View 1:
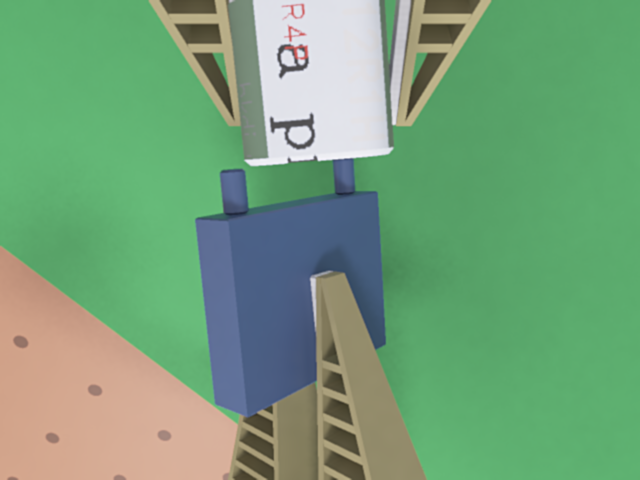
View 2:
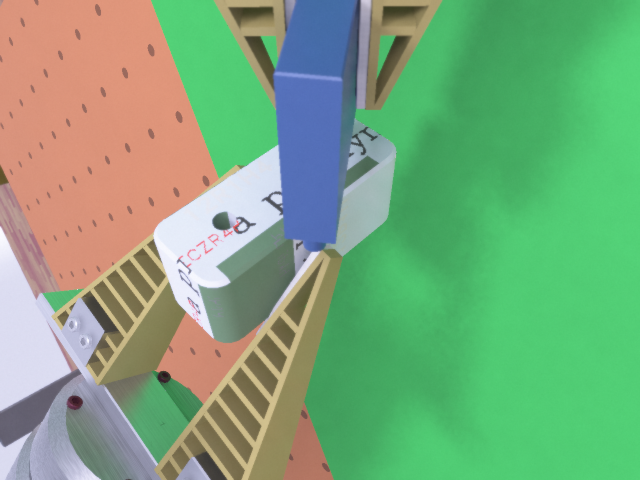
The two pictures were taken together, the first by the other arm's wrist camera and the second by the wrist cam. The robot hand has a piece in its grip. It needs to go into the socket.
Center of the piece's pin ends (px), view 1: (292, 162)
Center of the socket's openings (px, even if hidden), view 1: (334, 153)
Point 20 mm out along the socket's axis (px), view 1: (341, 237)
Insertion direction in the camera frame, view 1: [-0.09, -0.98, -0.17]
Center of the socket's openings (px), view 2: (280, 182)
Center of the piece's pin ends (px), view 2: (325, 186)
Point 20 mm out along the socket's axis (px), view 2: (275, 125)
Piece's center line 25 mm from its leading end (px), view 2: (326, 113)
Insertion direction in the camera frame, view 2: [0.01, 0.62, 0.78]
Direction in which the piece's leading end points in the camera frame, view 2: [-0.01, 0.61, 0.79]
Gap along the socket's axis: 1.4 mm
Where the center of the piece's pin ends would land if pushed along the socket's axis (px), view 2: (325, 190)
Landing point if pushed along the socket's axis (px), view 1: (292, 156)

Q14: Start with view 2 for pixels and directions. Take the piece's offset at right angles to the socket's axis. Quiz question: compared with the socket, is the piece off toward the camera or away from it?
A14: Toward it

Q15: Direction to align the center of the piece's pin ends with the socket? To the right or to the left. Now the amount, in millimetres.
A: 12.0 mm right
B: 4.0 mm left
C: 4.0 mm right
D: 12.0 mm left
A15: D

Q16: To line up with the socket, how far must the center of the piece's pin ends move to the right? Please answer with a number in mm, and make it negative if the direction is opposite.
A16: -12.0

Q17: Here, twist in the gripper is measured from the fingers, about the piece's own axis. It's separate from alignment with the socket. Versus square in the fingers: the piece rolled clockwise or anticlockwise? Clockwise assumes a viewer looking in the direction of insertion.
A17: Clockwise

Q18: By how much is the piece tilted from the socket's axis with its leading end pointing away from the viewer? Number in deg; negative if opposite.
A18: 1

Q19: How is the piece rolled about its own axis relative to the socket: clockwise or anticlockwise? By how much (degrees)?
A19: 37° anticlockwise

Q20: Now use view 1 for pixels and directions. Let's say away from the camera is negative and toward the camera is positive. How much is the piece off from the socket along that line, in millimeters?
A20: -7.3 mm

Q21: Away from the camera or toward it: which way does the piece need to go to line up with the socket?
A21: toward

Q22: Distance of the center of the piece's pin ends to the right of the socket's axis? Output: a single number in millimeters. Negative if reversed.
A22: -10.2
